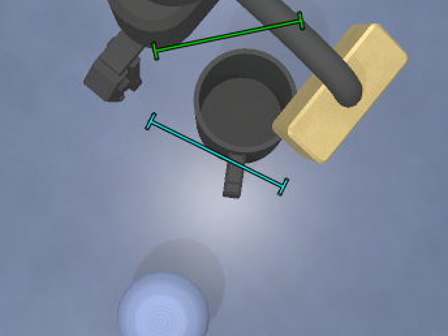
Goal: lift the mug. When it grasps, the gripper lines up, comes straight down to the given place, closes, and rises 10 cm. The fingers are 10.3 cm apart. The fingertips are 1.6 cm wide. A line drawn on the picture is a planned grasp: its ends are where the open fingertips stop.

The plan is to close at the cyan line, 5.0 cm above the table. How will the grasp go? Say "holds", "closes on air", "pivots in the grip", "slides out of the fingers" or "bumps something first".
holds
